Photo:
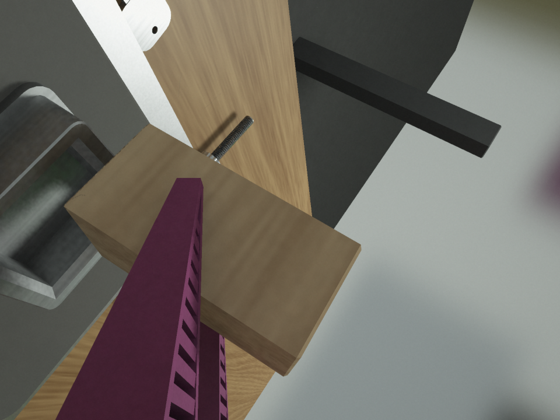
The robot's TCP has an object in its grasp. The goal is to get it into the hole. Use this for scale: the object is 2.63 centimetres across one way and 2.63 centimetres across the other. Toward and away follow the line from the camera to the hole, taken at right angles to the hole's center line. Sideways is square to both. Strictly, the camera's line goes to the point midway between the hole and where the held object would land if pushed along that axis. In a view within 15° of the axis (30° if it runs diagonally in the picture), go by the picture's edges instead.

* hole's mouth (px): (66, 226)
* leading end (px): (122, 191)
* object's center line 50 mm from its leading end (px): (298, 301)
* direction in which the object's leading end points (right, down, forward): [-0.85, -0.49, 0.19]
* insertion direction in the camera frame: [-0.81, -0.49, 0.31]
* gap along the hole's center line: 4.9 mm
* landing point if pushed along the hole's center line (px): (108, 182)

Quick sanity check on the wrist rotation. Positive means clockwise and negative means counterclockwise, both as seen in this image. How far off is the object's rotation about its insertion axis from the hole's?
9°

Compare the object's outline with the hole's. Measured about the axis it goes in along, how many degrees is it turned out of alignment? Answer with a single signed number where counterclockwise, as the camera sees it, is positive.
-9 degrees

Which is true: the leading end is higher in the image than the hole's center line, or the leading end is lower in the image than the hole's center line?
higher

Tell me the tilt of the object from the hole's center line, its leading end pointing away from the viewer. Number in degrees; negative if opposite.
-7

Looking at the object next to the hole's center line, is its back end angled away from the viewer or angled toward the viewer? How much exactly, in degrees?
away, 7 deg

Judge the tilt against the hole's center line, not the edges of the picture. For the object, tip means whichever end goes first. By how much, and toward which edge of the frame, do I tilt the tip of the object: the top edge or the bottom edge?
3° toward the top edge

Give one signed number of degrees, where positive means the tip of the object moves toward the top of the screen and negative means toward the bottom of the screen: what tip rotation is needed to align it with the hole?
3

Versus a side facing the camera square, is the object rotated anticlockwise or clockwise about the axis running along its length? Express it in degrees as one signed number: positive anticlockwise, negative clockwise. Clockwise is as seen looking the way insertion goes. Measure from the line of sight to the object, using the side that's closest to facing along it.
-17
